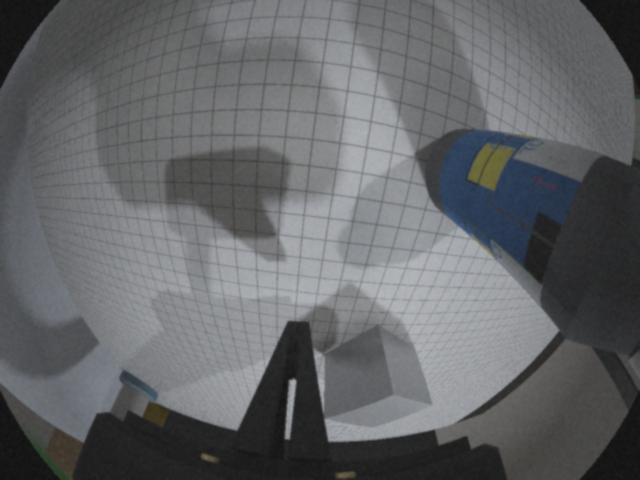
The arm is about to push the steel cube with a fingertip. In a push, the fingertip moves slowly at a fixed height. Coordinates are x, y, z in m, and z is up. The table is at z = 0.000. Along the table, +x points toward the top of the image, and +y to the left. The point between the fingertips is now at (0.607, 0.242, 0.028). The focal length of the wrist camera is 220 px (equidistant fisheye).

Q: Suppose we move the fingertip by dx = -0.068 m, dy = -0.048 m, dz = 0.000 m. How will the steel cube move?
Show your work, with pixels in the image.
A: The push goes from (298, 324) to (372, 381).
In the image, it goes mostly right.
The center of mass is at (376, 382).
The push's line passes through the center of mass.
Pushing right, through the center of mass, slides it with almost no turn.
Answer: It slides along with almost no turn.

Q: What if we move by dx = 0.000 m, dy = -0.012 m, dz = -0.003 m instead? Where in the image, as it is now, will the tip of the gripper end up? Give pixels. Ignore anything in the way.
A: (323, 320)

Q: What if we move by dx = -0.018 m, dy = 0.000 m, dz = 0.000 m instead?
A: (301, 345)

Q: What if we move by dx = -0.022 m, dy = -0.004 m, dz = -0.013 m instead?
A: (310, 332)
